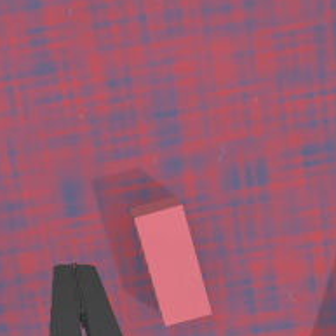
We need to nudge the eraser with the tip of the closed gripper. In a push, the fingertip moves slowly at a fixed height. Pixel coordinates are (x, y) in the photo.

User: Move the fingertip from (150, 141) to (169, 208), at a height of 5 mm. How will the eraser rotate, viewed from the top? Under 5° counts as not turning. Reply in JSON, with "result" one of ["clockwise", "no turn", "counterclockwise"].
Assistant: {"result": "no turn"}
